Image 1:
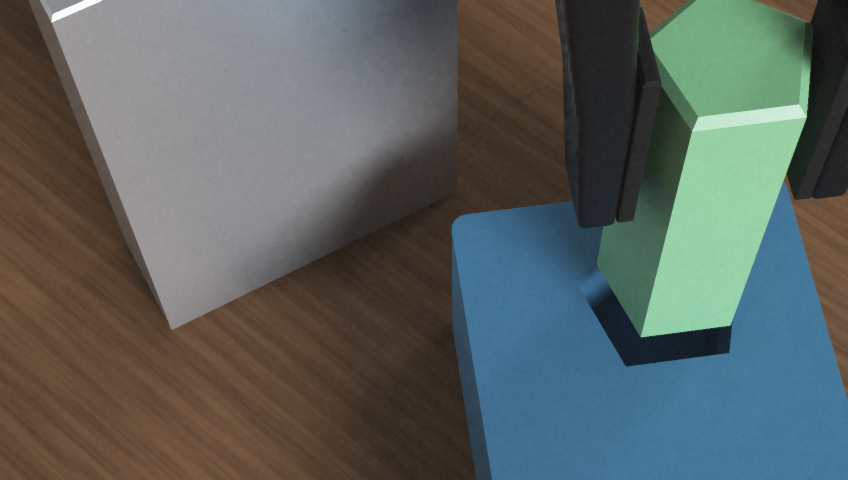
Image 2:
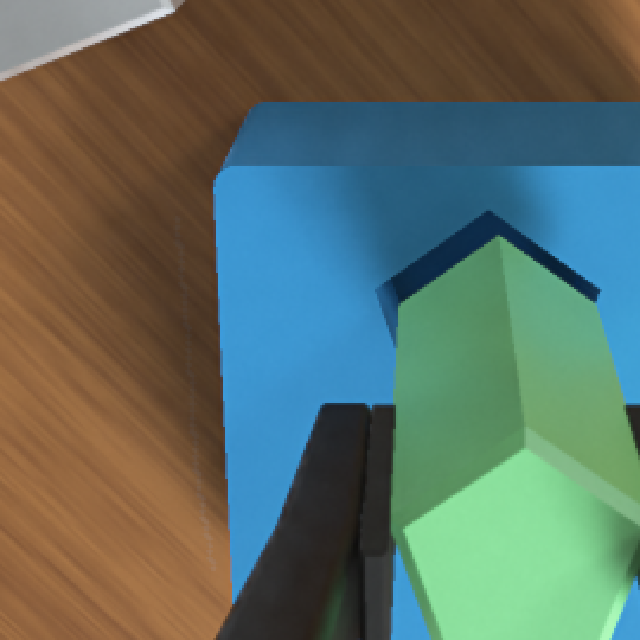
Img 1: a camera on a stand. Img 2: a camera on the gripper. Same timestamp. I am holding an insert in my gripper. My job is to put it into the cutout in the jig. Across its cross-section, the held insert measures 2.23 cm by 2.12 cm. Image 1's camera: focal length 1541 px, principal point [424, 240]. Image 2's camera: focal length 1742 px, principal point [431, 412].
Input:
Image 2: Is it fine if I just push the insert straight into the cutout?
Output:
Yes. It's lined up and straight, so guide it straight in.

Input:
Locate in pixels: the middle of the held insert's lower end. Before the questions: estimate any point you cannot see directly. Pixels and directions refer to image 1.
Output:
[671, 279]

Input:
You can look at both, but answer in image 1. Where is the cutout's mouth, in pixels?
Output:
[662, 295]

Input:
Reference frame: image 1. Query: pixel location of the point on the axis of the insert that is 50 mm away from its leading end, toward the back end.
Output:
[719, 100]

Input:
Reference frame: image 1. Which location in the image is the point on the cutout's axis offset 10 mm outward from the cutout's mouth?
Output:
[670, 266]

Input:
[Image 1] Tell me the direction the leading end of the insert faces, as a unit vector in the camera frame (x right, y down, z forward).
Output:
[0.02, 0.47, 0.88]

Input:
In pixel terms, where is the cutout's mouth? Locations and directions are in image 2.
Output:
[487, 324]

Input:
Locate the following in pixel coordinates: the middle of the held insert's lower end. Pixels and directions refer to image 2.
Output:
[497, 332]

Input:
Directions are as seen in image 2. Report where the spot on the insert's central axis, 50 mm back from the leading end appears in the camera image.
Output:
[517, 512]

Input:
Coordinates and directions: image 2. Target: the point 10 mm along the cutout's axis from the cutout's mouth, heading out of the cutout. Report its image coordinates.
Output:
[489, 352]

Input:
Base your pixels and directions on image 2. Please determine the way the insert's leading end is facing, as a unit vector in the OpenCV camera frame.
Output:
[0.00, -0.36, 0.93]

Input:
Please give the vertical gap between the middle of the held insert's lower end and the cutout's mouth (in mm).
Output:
4.3 mm

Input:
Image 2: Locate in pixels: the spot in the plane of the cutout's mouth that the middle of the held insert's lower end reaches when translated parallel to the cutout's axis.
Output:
[495, 320]

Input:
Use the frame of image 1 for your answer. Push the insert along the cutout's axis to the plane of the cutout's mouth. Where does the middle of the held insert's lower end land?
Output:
[668, 291]
